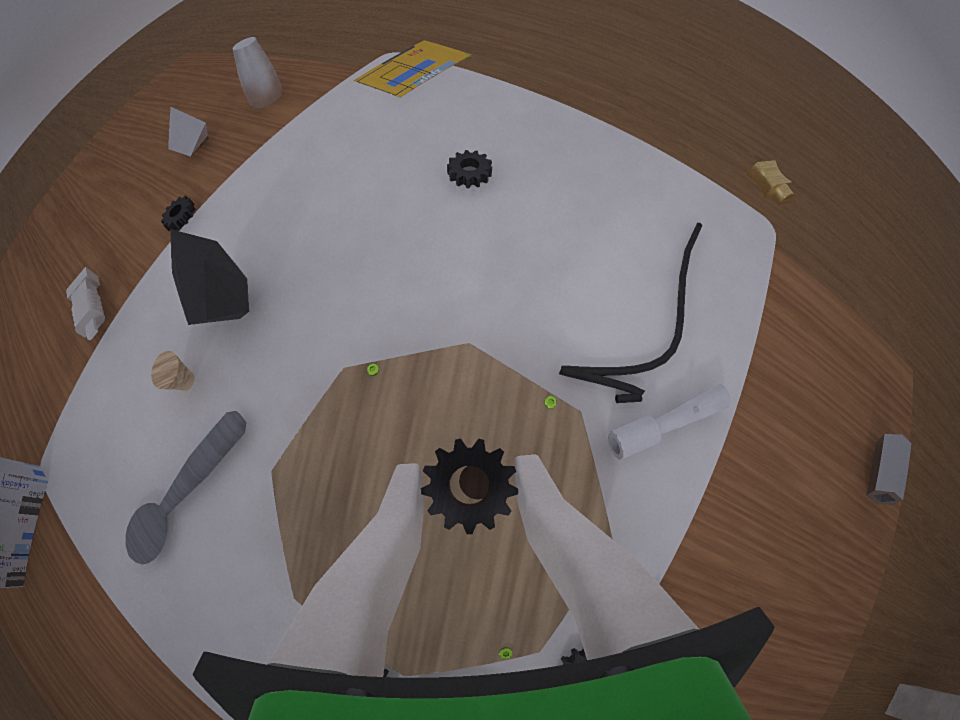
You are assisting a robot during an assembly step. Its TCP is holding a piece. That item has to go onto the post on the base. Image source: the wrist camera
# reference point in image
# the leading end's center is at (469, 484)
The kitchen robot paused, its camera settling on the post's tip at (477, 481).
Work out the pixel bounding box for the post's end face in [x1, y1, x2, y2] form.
[459, 462, 496, 499]
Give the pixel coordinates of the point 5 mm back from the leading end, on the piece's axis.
(469, 485)
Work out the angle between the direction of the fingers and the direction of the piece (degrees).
29.5°
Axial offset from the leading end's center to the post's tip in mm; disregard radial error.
Can't tell exactly from nearly end-on: about 0 to 5 mm. A side view would help.
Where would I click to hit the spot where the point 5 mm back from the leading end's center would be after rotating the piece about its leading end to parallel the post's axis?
(469, 484)
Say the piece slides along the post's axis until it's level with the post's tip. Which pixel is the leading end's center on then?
(469, 484)
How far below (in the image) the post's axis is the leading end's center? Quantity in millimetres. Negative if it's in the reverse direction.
1.1
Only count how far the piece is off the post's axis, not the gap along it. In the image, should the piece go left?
No
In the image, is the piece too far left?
Yes
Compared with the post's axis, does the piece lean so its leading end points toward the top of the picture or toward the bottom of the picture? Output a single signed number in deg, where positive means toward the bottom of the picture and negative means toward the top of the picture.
-4.3
